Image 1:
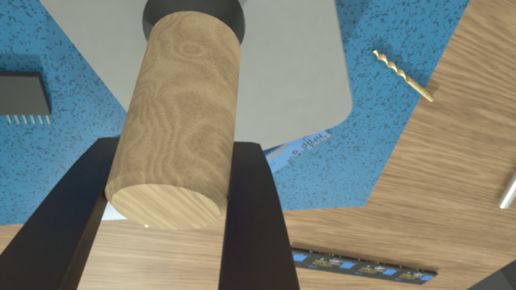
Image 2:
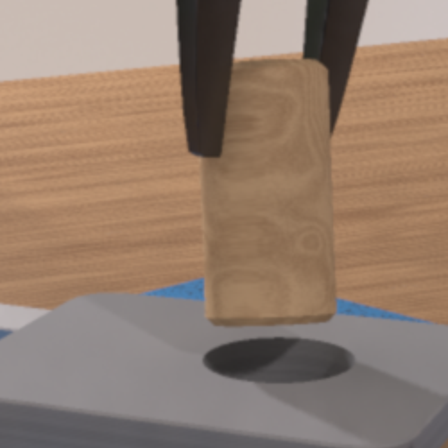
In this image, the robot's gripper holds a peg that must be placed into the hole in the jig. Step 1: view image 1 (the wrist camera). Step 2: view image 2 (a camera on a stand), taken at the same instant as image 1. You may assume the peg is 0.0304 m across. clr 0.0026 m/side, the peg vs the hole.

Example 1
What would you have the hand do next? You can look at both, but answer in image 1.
Swing the peg's back end 9° right and 11° towards the camera, pivoting on its leading end. Move the peg 2.2 mm towards the camera. Then guide it straight in.
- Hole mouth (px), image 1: (195, 27)
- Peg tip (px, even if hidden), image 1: (196, 45)
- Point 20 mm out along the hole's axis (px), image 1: (196, 58)
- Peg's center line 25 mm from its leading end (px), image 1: (186, 102)
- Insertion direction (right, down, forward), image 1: [-0.14, -0.70, 0.70]
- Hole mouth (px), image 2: (278, 359)
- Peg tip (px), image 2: (271, 323)
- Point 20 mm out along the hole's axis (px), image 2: (278, 277)
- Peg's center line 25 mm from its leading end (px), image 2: (266, 216)
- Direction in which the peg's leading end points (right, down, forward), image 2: [0.04, 1.00, 0.03]
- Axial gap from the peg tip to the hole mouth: 8.4 mm
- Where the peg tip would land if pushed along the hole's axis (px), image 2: (271, 357)
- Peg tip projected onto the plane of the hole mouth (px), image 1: (195, 33)
